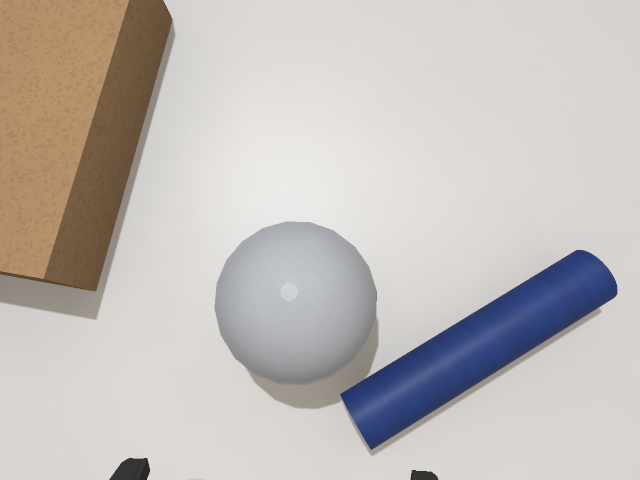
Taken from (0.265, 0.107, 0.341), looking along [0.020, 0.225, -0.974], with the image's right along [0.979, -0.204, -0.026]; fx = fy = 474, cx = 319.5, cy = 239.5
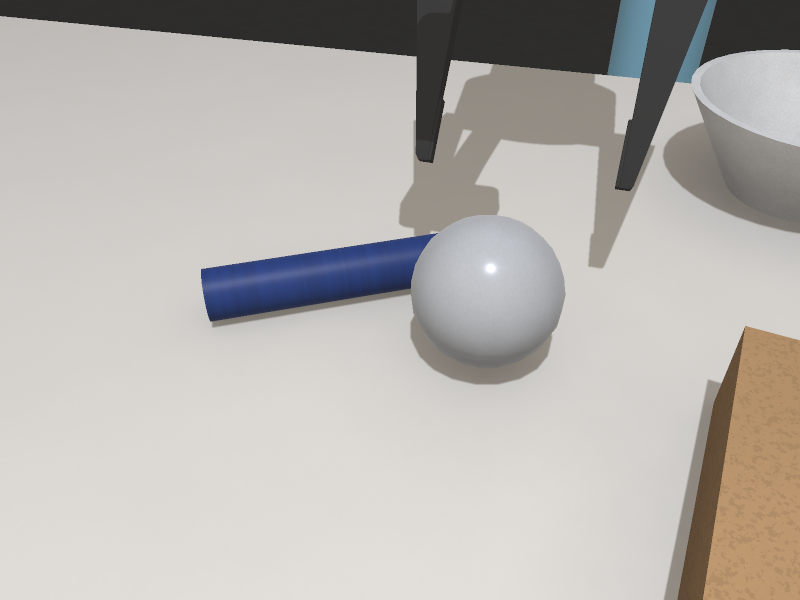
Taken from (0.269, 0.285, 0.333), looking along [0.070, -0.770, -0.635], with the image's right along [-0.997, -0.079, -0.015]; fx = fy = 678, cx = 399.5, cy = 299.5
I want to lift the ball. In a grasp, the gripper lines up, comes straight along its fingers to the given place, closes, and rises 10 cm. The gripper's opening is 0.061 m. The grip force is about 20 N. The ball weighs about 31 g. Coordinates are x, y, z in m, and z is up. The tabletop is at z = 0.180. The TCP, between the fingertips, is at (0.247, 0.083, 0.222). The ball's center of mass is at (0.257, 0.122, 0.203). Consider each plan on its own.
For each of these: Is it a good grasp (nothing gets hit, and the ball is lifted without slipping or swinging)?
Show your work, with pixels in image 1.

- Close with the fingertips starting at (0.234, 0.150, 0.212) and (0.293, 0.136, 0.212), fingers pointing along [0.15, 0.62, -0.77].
Open fingertips: (195, 218) and (411, 223)
Their height above the table: 0.032 m
Way in: clear.
The fingers overlap it by 0.018 m from their tips.
They meet a corner or a slope.
That's too steep for friction to hold.
Answer: No

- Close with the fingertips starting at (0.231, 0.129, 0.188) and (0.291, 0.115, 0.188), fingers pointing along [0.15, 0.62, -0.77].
Open fingertips: (217, 301) and (407, 307)
Their height above the table: 0.008 m
Way in: clear.
The fingers overlap it by 0.034 m from their tips.
Width at the pads: 0.043 m
Once gripped, the pads press on it about 25° from head-on.
Weight: about 31 g
Center of mass: (296, 301)
The pads can hold that.
Answer: Yes
